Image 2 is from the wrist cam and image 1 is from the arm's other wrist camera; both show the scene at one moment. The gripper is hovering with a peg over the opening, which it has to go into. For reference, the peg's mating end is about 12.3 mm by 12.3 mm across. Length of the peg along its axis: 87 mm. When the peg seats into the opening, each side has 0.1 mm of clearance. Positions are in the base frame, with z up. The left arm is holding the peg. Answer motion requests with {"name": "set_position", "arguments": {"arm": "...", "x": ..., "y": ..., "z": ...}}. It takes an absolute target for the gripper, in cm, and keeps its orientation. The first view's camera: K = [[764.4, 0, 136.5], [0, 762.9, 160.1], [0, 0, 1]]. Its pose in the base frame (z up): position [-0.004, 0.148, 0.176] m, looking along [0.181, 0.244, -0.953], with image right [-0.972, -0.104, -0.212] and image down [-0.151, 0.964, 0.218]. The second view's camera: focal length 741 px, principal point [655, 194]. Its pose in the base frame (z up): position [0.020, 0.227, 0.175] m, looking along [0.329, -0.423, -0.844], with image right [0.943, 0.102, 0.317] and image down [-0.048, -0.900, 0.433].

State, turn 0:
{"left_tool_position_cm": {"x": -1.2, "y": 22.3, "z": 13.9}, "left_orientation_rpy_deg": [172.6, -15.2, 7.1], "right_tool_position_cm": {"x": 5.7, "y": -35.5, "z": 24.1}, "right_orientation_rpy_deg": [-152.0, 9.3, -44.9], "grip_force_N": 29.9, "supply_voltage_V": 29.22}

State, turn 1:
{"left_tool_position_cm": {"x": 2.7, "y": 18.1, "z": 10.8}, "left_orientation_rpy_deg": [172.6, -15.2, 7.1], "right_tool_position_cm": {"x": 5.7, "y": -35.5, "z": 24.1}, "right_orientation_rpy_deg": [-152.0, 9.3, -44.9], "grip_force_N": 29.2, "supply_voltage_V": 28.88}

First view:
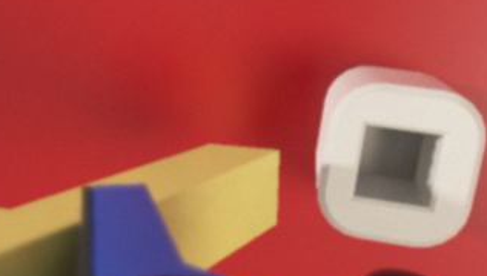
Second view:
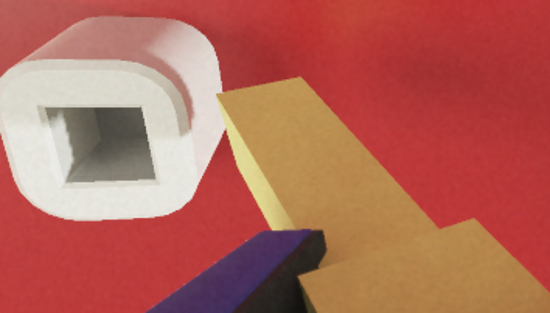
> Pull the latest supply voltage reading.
28.88 V
